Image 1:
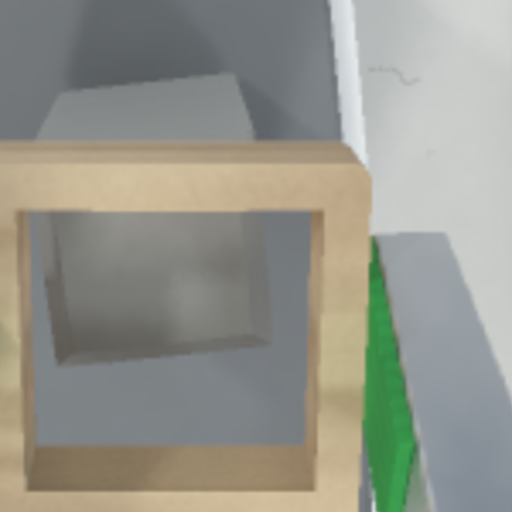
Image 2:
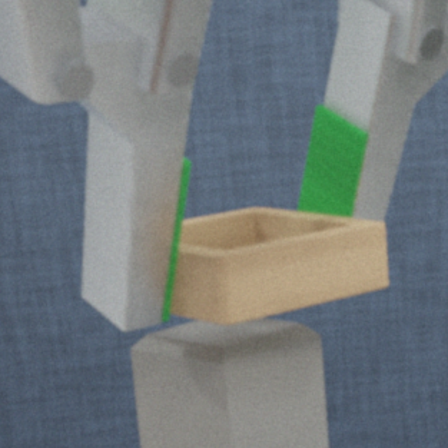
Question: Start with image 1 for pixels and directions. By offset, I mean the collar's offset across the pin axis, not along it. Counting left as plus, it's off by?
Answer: -2 mm

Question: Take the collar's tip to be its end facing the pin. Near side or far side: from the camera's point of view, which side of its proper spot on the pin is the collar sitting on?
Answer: Far side

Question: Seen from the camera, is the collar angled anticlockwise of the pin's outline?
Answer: No

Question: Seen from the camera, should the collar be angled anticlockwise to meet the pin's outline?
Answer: Yes

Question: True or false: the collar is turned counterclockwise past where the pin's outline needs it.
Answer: False
